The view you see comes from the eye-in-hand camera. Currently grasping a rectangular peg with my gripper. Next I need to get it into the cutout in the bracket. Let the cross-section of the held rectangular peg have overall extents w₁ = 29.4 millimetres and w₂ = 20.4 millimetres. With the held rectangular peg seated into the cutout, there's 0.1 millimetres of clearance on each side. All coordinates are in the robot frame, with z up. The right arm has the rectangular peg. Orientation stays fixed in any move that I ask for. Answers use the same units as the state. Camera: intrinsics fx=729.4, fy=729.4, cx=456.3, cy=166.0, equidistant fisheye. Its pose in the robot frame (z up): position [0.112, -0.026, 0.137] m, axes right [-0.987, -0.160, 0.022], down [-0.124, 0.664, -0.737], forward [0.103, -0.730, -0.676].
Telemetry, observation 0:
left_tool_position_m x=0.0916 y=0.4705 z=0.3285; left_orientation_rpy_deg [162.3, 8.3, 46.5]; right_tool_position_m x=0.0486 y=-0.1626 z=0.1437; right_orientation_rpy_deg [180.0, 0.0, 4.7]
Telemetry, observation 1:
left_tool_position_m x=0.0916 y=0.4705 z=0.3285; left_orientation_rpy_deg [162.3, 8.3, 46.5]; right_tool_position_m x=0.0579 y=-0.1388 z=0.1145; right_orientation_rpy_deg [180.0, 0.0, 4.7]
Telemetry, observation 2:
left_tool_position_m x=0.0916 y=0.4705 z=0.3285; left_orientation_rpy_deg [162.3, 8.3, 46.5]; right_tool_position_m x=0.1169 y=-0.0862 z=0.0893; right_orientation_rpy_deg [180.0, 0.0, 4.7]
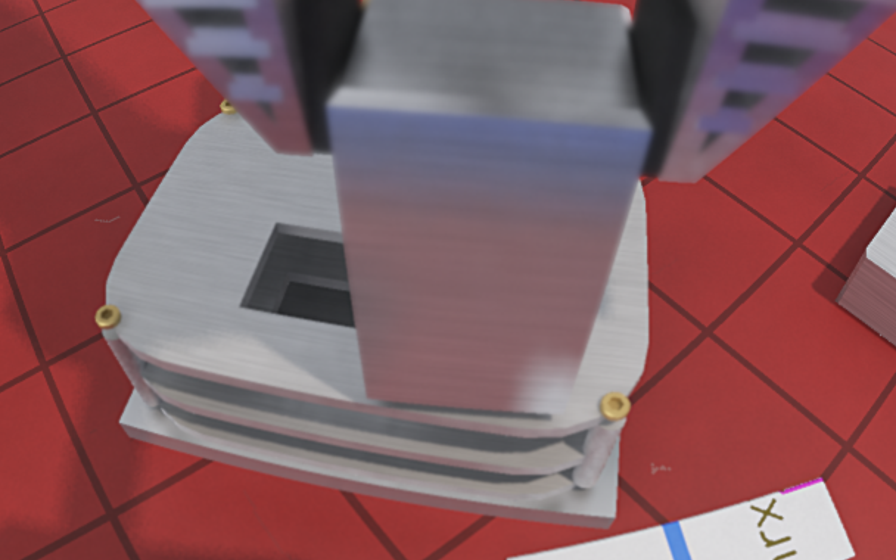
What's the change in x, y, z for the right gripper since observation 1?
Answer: x=0.0590 y=0.0526 z=-0.0252
